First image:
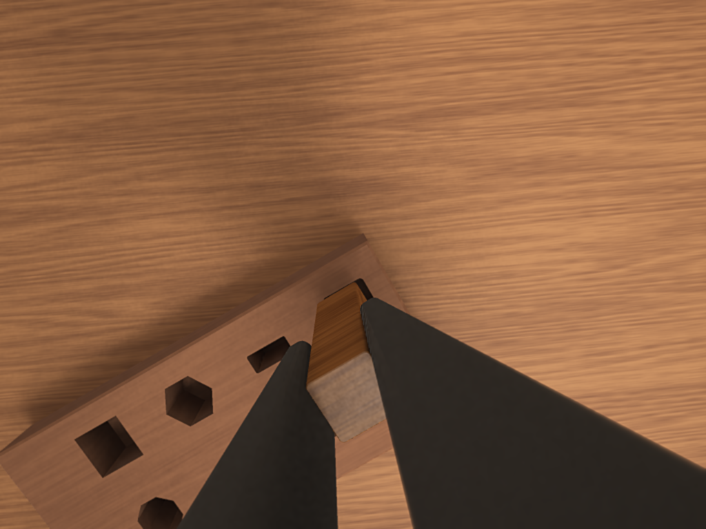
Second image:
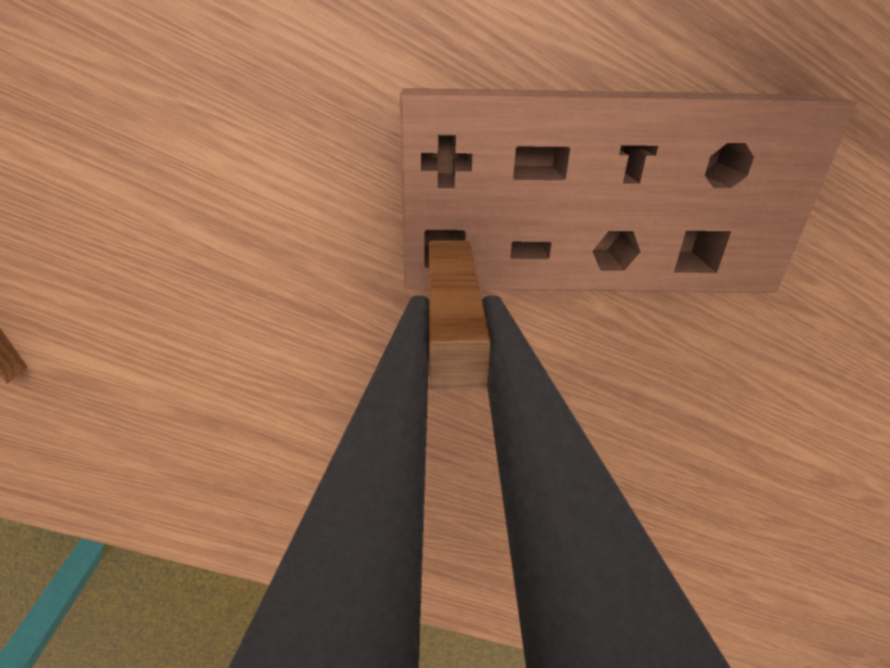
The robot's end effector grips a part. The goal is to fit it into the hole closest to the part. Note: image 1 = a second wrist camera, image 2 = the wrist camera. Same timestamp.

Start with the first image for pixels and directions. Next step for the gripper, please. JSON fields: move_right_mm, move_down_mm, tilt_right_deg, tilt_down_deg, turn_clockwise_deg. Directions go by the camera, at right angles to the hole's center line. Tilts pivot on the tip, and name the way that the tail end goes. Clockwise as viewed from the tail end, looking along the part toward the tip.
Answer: {"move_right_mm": 2.2, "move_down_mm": 0.3, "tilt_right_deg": 1, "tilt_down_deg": 0, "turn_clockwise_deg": 1}
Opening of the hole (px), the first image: [353, 307]
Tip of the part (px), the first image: [347, 311]
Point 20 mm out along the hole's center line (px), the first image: [355, 323]
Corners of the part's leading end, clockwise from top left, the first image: [315, 304], [355, 281], [378, 318], [339, 341]
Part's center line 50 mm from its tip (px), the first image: [351, 366]
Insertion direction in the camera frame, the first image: [-0.04, -0.17, 0.98]
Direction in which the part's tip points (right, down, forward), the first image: [-0.03, -0.18, 0.98]
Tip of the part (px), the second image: [449, 259]
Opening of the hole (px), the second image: [444, 249]
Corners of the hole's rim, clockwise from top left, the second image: [424, 229], [466, 229], [464, 268], [424, 268]
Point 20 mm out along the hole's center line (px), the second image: [445, 271]
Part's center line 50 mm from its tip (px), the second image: [456, 329]
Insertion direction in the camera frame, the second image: [-0.01, -0.52, 0.85]
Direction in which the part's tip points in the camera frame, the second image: [-0.02, -0.52, 0.85]
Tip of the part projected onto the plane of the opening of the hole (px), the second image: [449, 252]
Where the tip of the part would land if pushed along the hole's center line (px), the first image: [346, 306]
